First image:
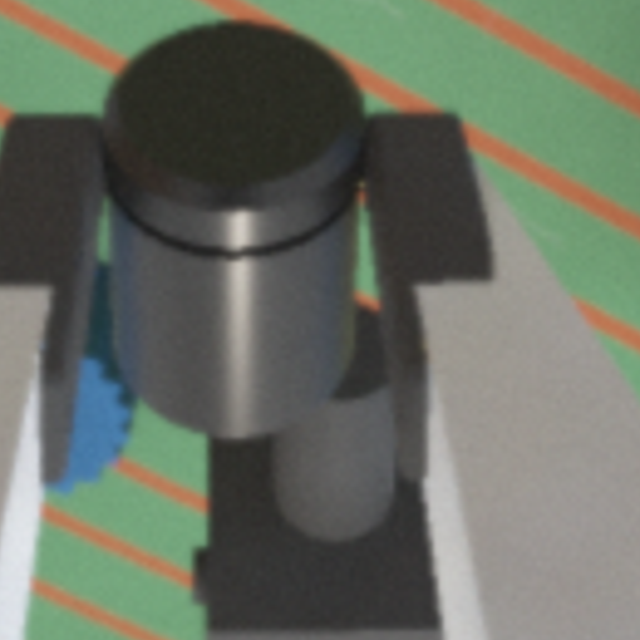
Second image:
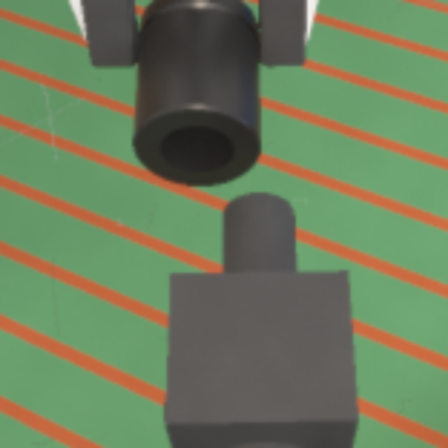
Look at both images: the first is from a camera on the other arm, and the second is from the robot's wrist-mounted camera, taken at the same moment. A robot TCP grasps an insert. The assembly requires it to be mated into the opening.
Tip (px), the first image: [340, 347]
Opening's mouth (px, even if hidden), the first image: [234, 333]
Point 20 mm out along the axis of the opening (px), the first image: [234, 497]
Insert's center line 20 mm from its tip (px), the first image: [332, 501]
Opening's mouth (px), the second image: [197, 150]
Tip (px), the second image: [258, 212]
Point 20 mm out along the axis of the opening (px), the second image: [194, 271]
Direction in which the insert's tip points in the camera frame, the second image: [-0.04, -0.88, 0.47]
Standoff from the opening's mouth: 8 mm
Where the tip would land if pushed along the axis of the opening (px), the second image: [258, 169]
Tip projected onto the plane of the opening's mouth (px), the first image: [343, 282]
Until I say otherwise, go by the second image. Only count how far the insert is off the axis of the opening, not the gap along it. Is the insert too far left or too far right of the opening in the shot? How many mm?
Right, 9 mm
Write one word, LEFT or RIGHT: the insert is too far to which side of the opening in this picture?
RIGHT
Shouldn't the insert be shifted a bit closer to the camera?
Yes
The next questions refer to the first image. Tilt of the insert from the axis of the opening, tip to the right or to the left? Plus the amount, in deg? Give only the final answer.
0.0°
